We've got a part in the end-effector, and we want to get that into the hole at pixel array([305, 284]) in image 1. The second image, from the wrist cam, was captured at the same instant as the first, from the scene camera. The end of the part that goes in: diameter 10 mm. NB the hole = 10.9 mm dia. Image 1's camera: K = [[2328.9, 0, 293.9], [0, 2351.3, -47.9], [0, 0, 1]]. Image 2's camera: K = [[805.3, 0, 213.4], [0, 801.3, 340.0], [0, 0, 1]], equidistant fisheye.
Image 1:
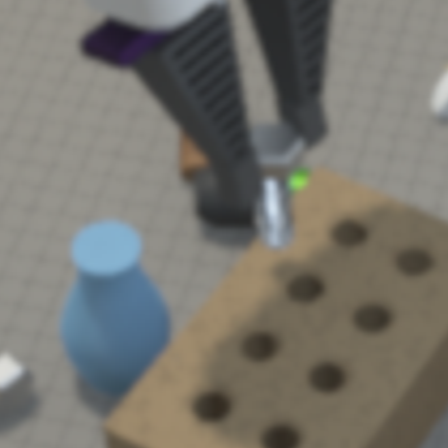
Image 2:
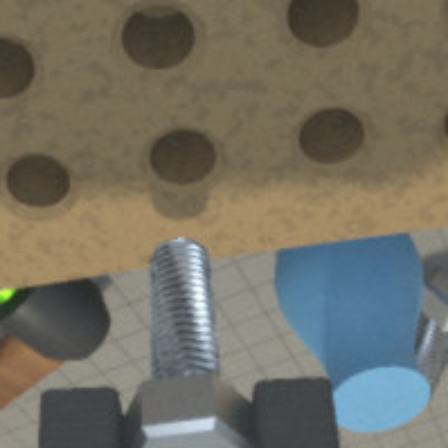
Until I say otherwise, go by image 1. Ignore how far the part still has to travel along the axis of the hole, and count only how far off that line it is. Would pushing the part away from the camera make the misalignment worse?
Yes
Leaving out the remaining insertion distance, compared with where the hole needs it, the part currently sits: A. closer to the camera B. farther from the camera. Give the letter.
B
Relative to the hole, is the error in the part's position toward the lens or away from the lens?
Away from the lens
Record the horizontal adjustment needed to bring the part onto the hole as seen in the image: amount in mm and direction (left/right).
7.4 mm right
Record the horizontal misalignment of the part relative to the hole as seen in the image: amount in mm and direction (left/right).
7.4 mm left
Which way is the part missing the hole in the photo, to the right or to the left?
It's missing it to the left.
